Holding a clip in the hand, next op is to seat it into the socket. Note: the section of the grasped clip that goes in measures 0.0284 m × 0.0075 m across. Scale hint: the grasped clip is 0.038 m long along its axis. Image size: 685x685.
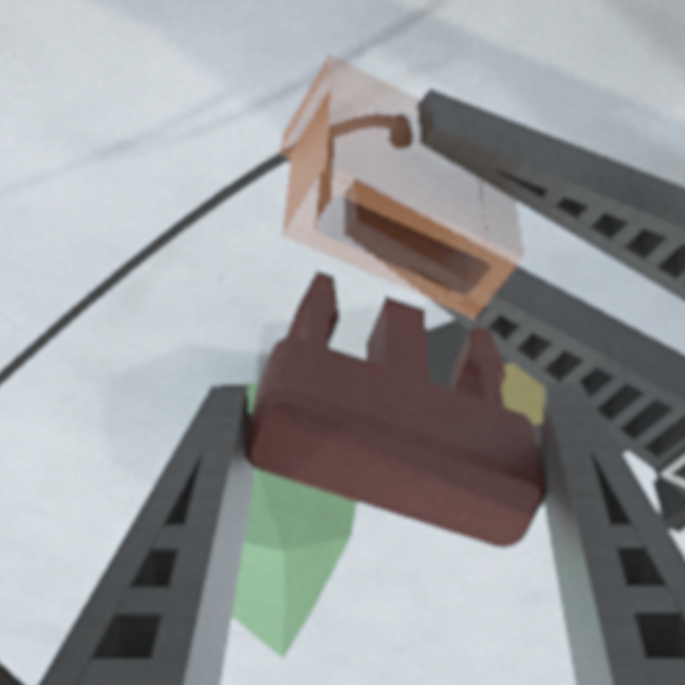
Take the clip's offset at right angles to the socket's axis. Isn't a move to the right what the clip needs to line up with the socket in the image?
Yes

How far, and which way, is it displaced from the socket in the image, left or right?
1.5 mm left

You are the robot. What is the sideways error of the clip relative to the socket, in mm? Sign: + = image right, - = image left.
-1.5 mm

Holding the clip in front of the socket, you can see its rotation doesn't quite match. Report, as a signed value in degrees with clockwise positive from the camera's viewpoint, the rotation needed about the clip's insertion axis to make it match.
+9 degrees

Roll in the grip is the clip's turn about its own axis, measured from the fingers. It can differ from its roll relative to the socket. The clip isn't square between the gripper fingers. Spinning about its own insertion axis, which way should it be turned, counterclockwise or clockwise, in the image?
counterclockwise

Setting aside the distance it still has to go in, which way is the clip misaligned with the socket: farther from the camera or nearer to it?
Nearer

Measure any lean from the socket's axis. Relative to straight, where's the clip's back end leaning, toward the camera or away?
It's leaning toward the camera.
